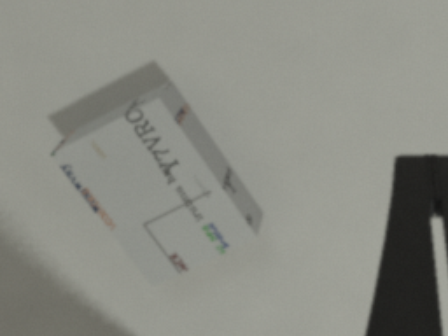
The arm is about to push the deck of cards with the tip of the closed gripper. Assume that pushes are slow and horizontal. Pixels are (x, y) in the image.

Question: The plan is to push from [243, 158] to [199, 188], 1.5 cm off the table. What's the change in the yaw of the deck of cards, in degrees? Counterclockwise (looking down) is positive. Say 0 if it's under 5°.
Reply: -9
